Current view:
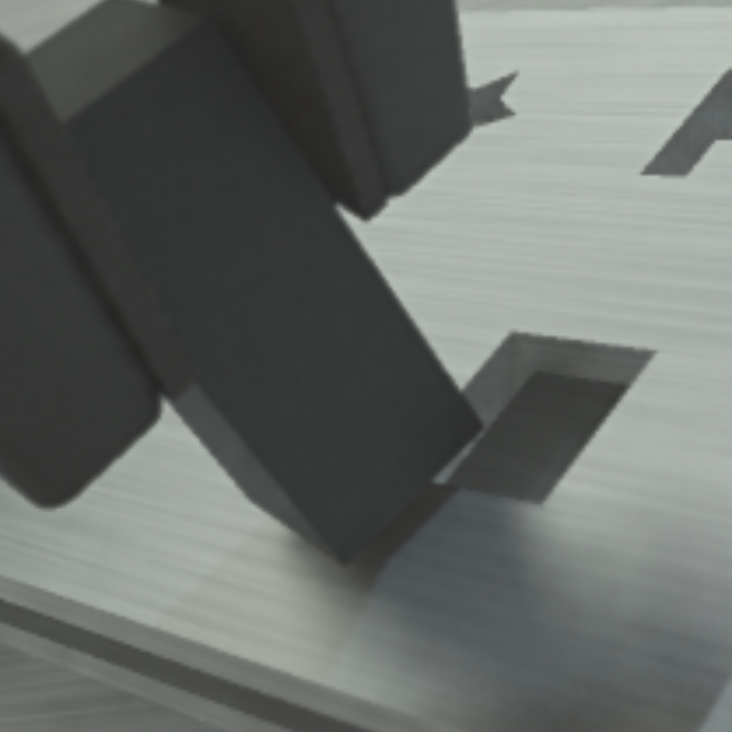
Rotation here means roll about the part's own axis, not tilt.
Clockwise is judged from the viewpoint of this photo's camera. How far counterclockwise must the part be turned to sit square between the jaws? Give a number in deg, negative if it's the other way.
+4
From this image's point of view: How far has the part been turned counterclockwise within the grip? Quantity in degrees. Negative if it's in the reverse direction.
-4
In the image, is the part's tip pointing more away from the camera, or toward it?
away
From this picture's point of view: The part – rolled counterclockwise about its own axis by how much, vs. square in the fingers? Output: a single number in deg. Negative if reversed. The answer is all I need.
-4
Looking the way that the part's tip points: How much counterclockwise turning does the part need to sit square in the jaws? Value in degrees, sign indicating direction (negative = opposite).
+4
